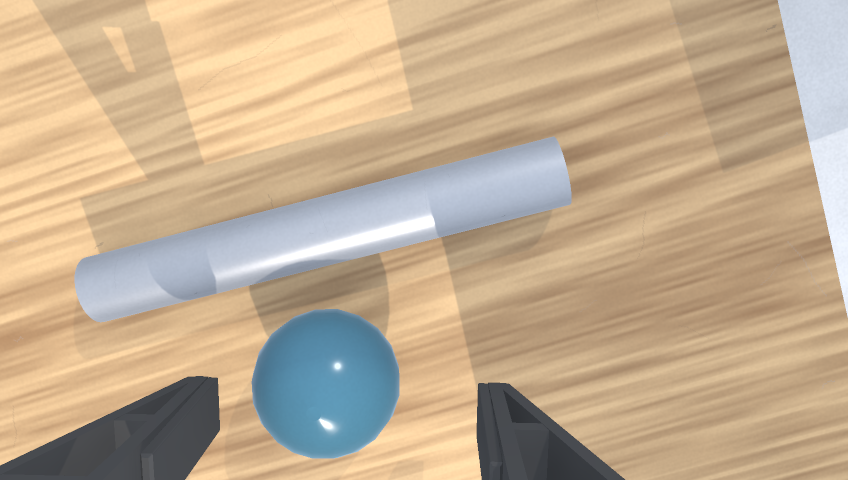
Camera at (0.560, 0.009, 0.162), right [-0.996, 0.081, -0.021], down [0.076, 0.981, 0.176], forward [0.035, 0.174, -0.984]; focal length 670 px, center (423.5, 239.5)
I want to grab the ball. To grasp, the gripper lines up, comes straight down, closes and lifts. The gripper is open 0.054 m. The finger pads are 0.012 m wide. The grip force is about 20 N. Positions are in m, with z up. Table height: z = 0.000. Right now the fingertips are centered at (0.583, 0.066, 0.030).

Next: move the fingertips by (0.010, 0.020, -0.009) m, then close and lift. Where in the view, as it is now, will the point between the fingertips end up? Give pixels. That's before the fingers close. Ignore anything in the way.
(318, 473)

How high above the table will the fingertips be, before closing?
0.022 m

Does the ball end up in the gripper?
No.
